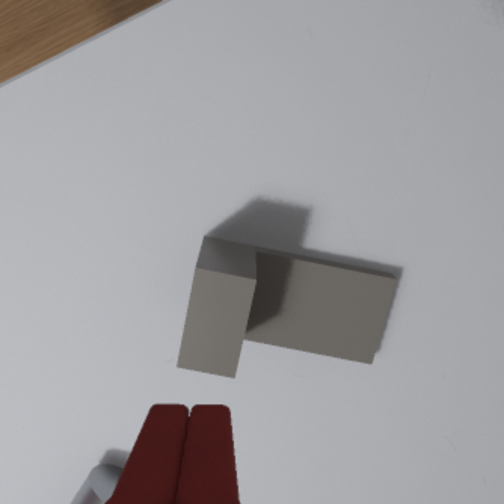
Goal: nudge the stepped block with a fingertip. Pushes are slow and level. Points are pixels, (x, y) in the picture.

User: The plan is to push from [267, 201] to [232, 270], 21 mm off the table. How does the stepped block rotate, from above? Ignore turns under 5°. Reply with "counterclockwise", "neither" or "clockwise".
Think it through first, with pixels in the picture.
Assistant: In the picture, it goes mostly down.
The center of mass is at [251, 303].
The push's line passes left of the center of mass.
Pushing down, left of the center of mass, turns it counterclockwise.
Answer: counterclockwise
